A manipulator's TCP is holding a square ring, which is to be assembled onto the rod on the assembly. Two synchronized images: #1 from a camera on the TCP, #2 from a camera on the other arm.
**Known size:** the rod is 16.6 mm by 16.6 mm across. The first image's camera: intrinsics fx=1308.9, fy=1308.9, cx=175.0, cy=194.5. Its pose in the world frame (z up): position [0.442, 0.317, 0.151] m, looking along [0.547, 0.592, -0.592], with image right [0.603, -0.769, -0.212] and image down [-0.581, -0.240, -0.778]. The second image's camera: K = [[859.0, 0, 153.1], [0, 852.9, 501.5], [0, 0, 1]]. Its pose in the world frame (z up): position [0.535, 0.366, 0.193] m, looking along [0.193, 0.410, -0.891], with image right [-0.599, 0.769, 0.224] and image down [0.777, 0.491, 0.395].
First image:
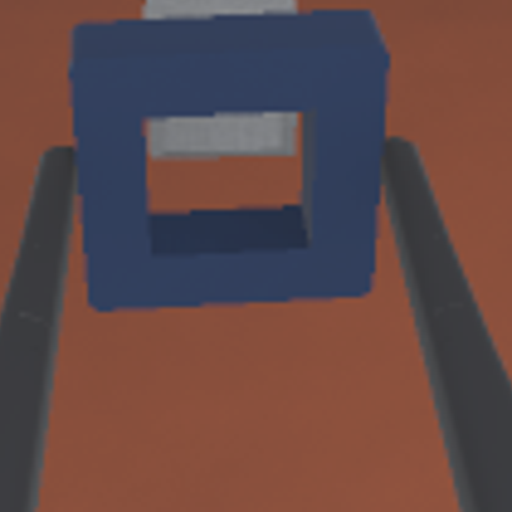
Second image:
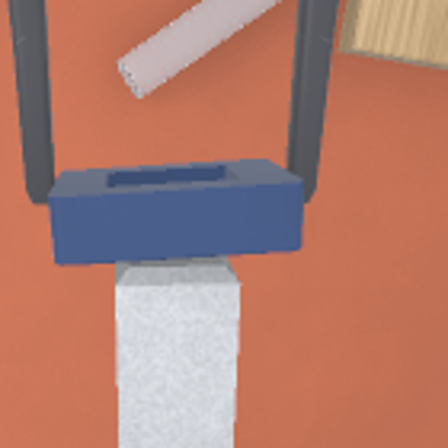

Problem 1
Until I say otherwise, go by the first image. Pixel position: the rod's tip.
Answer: (222, 101)
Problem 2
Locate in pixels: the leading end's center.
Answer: (223, 144)
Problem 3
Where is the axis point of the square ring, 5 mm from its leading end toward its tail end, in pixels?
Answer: (227, 169)
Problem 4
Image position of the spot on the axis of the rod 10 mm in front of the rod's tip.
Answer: (225, 147)
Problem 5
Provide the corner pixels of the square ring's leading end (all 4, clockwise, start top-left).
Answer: (69, 21), (375, 6), (359, 251), (89, 266)
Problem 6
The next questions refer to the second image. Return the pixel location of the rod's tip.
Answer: (174, 255)
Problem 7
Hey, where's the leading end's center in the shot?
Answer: (172, 237)
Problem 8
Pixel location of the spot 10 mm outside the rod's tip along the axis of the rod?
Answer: (175, 179)
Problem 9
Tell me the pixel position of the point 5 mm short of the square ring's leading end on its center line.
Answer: (170, 200)
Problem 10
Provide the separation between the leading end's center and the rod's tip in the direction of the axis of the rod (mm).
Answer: 1.5
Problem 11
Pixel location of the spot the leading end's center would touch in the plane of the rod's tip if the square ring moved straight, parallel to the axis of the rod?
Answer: (172, 247)
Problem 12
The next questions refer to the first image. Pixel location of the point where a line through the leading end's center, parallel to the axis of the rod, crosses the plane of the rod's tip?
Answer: (223, 137)
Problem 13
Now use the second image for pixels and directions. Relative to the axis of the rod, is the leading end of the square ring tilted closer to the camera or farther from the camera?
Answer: Closer
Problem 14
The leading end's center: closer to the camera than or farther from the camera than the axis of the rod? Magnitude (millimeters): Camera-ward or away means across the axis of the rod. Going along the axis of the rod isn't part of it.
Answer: 4.6 mm farther
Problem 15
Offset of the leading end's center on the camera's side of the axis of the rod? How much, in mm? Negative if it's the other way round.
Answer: -4.6
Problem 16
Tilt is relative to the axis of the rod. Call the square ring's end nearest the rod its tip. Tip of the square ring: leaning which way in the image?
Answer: Right
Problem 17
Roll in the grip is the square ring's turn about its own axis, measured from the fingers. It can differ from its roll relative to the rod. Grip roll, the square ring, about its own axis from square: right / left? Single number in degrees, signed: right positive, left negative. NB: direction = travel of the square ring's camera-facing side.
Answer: 0
